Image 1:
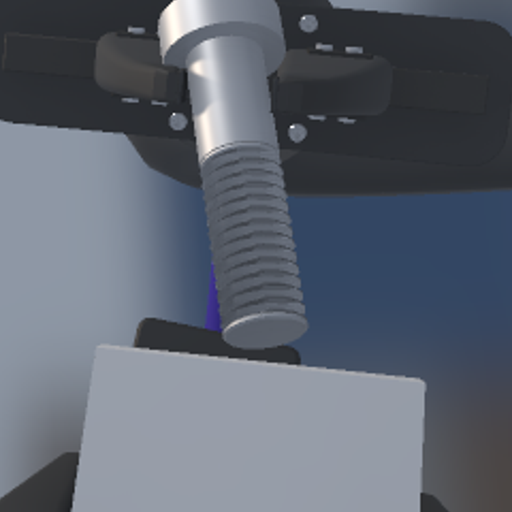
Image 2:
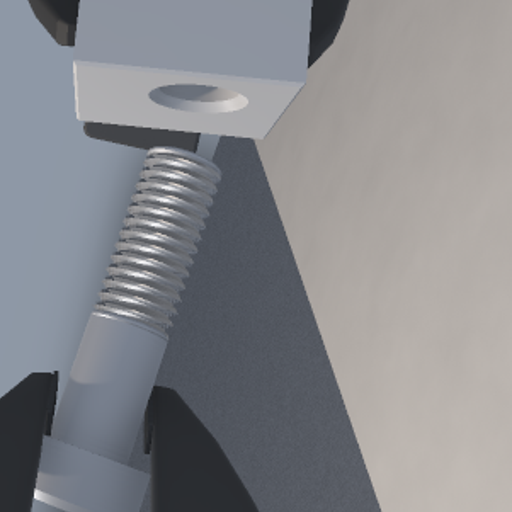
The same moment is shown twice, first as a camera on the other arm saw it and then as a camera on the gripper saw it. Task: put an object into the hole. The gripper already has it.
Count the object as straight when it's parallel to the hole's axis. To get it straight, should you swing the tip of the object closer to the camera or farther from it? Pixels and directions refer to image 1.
farther
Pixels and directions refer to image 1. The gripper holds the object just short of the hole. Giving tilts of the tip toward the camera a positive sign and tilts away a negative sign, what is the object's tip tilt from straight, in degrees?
+4.1°
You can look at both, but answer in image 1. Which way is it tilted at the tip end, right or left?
right
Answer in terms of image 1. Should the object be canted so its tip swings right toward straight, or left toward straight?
Left
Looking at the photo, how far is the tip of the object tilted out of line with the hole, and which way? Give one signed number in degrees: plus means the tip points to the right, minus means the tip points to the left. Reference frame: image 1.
13.1°
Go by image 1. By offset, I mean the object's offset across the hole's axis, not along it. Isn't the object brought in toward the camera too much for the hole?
No
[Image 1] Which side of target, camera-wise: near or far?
Far.
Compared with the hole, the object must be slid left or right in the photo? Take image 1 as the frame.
Right
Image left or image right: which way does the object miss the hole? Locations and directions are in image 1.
Image left
